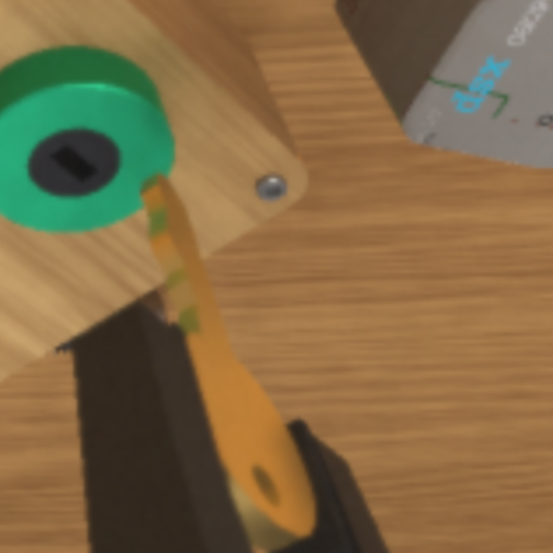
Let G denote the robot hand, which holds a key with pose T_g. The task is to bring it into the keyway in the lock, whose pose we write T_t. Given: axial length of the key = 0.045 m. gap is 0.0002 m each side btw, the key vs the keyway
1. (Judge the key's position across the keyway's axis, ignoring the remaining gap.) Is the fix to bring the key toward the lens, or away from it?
Away from the lens, 3.8 mm.
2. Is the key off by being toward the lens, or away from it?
Toward the lens, 3.8 mm.
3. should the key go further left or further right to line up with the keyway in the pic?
further left
